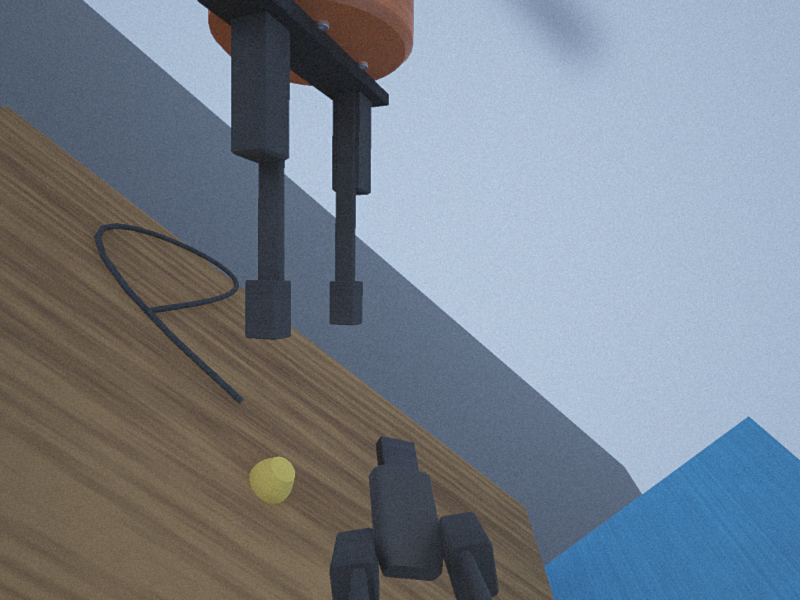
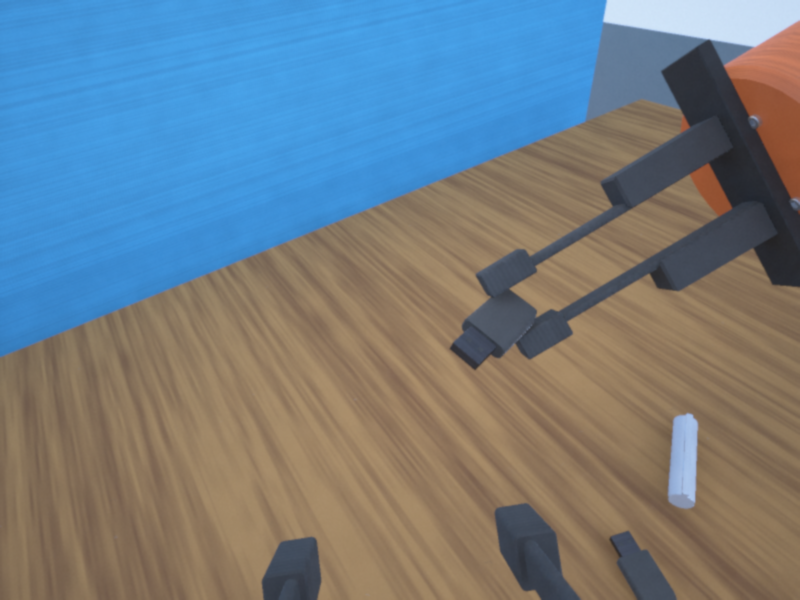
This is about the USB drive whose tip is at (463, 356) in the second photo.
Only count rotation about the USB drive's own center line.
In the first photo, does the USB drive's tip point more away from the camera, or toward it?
away

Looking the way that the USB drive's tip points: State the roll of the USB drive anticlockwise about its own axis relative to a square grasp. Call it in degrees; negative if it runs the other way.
-29

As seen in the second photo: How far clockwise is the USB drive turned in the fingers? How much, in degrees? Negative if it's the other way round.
-29
